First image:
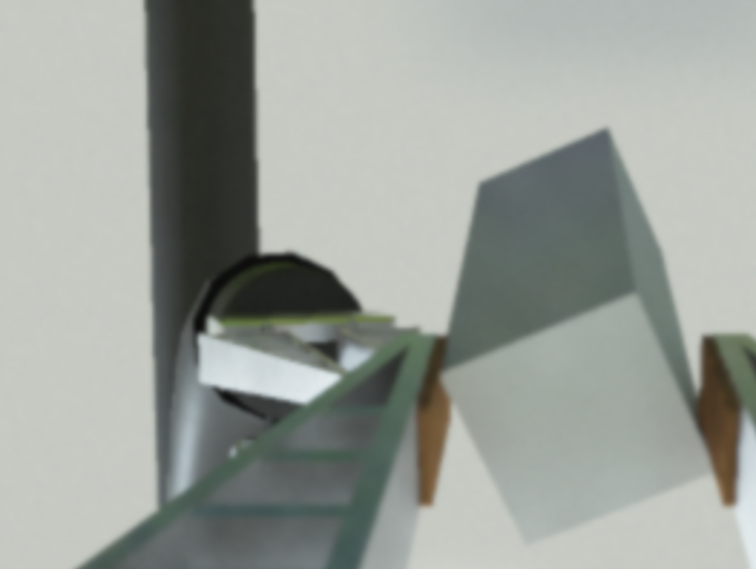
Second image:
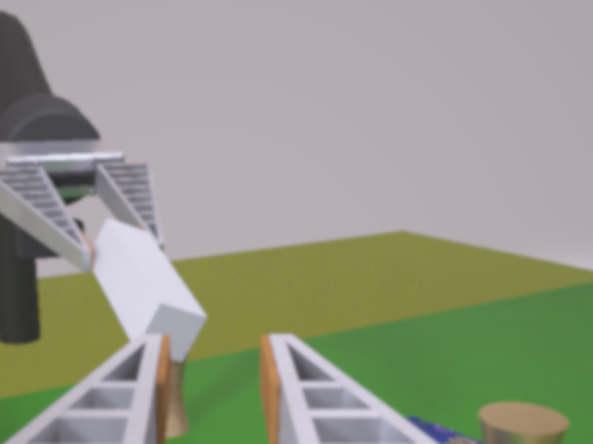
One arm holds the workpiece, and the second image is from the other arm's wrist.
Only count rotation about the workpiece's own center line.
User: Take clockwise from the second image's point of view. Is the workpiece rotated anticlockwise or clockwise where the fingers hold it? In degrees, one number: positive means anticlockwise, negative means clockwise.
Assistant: -24

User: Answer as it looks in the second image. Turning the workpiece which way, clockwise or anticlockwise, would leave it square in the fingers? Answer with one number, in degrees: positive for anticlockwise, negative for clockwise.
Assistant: 24
